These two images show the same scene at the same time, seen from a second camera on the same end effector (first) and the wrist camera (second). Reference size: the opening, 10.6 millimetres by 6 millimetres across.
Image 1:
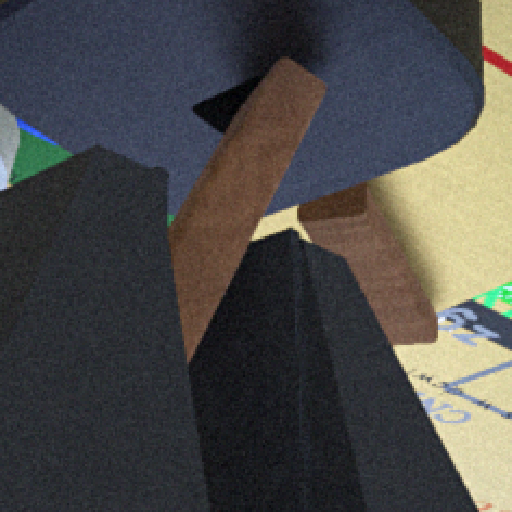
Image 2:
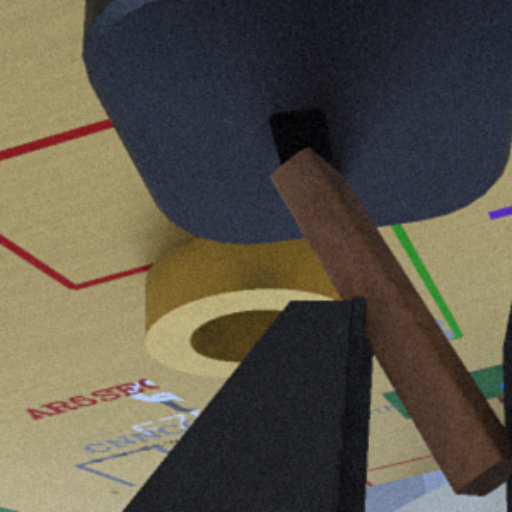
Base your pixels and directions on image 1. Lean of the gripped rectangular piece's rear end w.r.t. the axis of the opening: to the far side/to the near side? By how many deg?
near side, 14°
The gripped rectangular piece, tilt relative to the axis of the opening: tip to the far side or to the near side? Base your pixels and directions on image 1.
far side
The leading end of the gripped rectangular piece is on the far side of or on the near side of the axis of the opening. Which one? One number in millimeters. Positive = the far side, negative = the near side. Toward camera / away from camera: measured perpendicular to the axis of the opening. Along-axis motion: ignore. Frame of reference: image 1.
-3.5
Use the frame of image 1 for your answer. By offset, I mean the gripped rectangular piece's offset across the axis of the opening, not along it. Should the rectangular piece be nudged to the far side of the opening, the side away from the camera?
Yes
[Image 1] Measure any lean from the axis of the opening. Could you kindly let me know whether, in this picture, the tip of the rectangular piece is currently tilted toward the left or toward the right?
The tip is tilted toward the right.
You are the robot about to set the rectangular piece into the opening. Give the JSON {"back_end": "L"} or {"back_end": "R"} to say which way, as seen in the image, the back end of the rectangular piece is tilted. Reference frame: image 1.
{"back_end": "L"}
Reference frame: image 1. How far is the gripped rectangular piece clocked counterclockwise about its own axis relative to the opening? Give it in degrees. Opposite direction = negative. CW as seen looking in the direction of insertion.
+23
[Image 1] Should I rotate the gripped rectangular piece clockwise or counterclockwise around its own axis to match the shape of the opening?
clockwise
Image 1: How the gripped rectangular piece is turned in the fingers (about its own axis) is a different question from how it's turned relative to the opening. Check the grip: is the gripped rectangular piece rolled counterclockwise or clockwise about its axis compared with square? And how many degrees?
counterclockwise, 23°
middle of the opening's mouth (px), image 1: (244, 106)
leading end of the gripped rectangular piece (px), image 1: (280, 101)
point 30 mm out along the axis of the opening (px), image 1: (207, 380)
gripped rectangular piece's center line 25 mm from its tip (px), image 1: (186, 272)
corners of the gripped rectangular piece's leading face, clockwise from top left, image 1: (283, 53), (330, 86), (278, 147), (234, 116)
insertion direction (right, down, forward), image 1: [0.14, -0.79, 0.59]
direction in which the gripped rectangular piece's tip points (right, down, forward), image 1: [0.38, -0.57, 0.73]
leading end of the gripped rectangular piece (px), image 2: (309, 178)
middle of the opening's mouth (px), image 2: (302, 140)
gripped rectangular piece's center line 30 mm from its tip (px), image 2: (441, 393)
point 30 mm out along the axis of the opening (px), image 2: (331, 398)
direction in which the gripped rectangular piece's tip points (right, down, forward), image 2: [-0.51, -0.74, 0.44]
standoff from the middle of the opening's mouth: 1.6 mm
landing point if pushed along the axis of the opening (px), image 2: (308, 167)
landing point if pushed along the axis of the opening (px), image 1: (282, 89)
